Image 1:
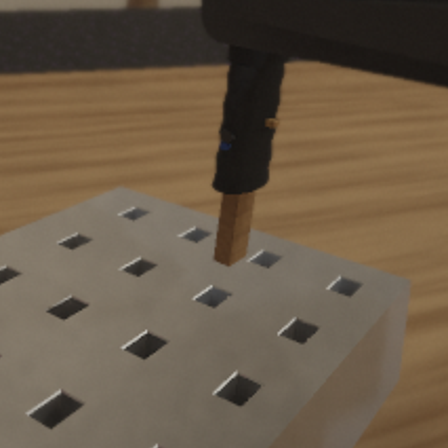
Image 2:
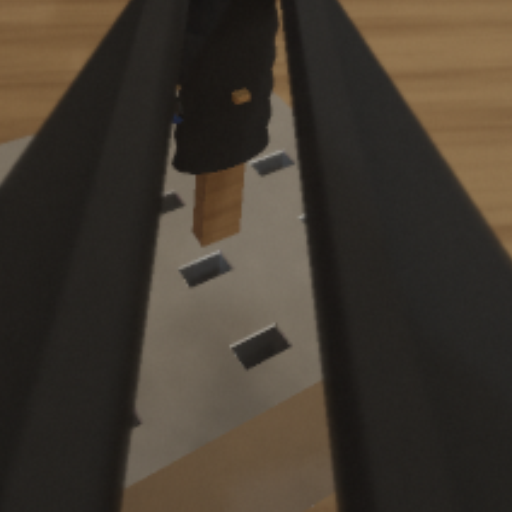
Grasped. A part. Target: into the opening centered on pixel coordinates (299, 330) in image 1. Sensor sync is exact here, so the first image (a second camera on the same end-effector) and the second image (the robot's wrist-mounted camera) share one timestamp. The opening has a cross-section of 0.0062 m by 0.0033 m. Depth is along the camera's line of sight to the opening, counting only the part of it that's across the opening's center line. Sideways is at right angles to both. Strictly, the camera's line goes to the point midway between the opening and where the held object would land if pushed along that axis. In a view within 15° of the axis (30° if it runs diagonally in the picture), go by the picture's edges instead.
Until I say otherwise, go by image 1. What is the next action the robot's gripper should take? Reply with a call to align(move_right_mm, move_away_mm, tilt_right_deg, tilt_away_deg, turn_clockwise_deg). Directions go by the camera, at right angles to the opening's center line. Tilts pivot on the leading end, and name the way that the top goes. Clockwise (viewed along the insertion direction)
align(10.5, -4.0, -3, 2, -2)
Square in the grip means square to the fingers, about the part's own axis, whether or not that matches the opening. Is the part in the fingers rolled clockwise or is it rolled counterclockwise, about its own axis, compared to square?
counterclockwise
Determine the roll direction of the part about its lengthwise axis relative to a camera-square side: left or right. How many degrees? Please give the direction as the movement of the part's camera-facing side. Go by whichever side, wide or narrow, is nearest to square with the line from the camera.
left, 24°
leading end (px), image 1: [229, 258]
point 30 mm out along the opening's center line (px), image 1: [321, 124]
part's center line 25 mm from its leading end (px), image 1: [252, 98]
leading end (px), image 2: [216, 233]
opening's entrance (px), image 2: [261, 345]
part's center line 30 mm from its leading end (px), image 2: [231, 22]
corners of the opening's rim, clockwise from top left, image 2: [231, 346], [275, 324], [291, 345], [246, 368]
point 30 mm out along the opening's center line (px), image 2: [276, 116]
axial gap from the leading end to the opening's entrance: 6.8 mm
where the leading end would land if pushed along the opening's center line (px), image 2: [213, 279]
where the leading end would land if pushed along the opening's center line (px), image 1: [225, 301]
